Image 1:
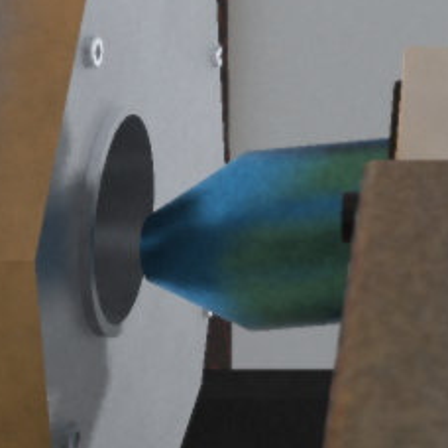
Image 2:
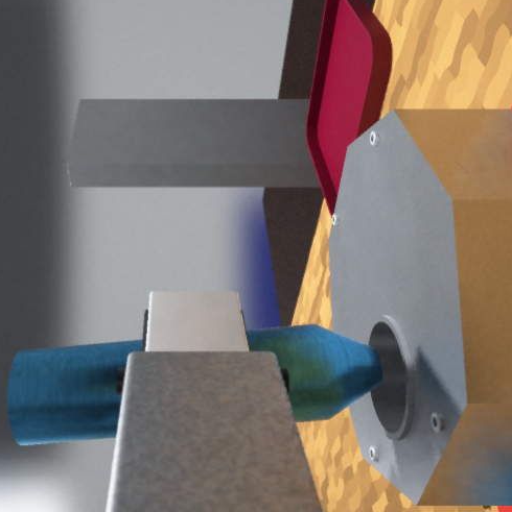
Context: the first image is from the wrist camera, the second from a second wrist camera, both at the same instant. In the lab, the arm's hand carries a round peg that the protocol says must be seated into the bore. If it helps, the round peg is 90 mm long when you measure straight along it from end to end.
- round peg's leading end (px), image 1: [150, 248]
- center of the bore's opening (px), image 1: [126, 216]
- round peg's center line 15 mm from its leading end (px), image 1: [258, 238]
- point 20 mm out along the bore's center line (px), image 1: [273, 216]
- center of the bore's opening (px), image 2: [385, 376]
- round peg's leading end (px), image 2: [376, 365]
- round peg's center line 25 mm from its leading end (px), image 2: [276, 374]
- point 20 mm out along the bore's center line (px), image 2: [306, 376]
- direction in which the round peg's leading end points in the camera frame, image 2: [0.99, -0.10, -0.05]
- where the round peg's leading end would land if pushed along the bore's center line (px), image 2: [389, 365]
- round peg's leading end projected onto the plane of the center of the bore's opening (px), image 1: [128, 248]

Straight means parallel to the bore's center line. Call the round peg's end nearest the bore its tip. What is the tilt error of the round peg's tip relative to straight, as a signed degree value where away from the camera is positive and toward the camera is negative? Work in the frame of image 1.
+4°

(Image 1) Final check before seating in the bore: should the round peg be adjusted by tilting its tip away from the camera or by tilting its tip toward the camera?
It should be adjusted by tilting its tip 4° toward the camera.

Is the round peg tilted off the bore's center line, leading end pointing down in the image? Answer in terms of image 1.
yes

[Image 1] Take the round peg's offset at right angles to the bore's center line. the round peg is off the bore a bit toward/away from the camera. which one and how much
away, 2.0 mm

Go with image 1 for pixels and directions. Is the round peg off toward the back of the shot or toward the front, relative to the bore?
Toward the back

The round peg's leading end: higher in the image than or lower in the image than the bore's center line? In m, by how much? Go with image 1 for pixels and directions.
0.0041 m lower

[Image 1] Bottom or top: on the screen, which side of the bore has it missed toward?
bottom

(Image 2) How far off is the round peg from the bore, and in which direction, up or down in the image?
2.5 mm up
